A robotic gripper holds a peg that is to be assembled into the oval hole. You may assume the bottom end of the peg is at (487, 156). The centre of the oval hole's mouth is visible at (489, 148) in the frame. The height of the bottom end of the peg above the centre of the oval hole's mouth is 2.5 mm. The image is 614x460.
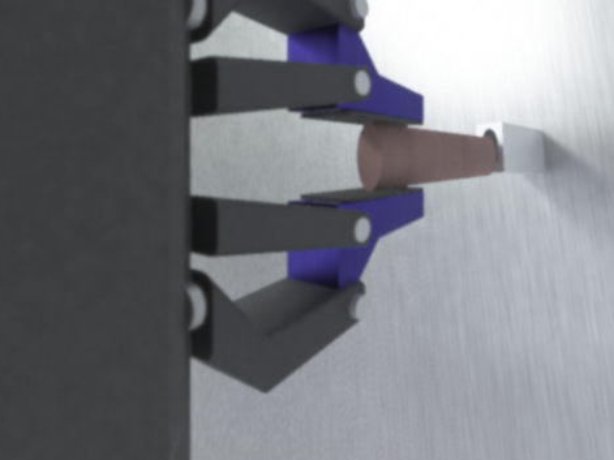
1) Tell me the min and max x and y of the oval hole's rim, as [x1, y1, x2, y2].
[481, 129, 498, 167]

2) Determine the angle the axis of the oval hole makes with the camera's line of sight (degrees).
31

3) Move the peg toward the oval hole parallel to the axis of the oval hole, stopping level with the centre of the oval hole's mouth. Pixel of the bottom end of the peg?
(490, 156)

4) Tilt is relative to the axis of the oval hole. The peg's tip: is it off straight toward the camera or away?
Away, by 12°.

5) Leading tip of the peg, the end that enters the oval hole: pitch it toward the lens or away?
Toward the lens

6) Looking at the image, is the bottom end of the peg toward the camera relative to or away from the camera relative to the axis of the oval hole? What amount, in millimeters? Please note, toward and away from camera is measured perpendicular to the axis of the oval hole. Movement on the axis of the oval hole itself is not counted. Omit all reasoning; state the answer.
0.7 mm toward

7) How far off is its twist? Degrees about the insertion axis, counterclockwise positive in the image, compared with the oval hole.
-5

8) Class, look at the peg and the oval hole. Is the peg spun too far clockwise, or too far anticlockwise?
clockwise

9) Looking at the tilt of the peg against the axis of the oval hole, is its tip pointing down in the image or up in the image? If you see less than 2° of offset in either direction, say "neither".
neither

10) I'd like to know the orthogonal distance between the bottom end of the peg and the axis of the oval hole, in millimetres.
3.7
